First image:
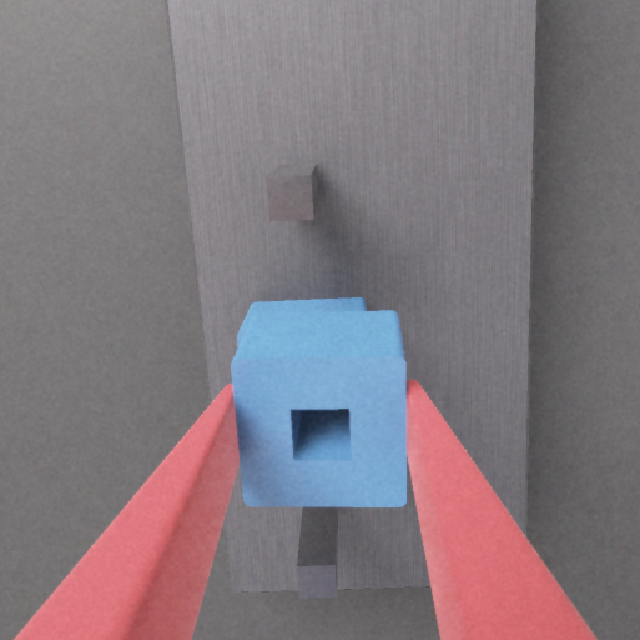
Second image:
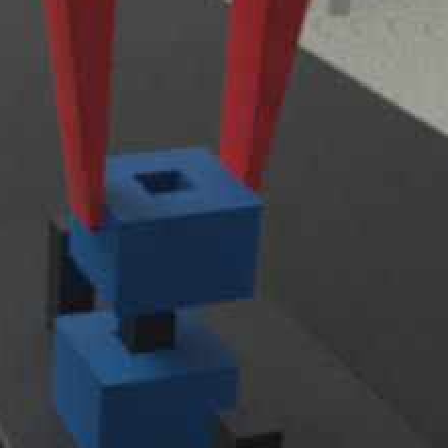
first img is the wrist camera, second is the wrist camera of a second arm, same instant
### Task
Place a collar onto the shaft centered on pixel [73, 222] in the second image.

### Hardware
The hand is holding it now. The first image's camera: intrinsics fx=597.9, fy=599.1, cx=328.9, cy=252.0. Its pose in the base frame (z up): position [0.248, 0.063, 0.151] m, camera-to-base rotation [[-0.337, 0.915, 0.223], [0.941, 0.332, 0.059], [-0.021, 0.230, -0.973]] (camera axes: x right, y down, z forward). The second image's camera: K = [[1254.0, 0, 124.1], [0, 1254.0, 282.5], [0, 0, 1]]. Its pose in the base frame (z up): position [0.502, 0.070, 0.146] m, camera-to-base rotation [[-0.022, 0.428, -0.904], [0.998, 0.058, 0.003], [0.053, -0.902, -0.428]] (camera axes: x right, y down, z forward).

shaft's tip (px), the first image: (290, 198)
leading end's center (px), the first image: (327, 377)
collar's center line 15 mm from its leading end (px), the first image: (322, 422)
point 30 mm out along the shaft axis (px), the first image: (270, 232)
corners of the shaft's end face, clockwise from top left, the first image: (266, 177), (311, 174), (313, 219), (269, 221)
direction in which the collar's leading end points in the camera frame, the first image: [0.06, -0.28, 0.96]
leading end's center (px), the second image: (159, 274)
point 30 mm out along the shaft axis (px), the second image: (78, 79)
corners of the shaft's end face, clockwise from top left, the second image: (48, 216), (84, 213), (98, 227), (61, 231)
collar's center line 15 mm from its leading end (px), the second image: (163, 200)
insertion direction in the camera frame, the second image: [-0.05, 0.90, 0.43]
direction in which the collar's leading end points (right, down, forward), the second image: [-0.04, 0.88, 0.48]
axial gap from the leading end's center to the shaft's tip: 2.6 mm
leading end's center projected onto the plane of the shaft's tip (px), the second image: (158, 287)
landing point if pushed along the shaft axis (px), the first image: (328, 371)

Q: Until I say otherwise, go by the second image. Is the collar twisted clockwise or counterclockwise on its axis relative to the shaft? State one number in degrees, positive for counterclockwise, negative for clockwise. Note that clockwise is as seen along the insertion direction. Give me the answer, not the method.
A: -1

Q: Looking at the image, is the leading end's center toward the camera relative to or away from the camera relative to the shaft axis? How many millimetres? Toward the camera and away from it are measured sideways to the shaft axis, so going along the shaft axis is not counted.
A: toward, 28.8 mm

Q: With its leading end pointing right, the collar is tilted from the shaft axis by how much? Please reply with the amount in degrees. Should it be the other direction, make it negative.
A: 1

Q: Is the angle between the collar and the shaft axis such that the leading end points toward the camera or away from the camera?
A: away

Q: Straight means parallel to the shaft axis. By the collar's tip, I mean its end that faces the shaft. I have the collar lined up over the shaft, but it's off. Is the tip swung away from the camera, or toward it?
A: Away from the camera.

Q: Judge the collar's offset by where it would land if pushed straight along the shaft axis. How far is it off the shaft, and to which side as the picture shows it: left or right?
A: 17.1 mm to the right
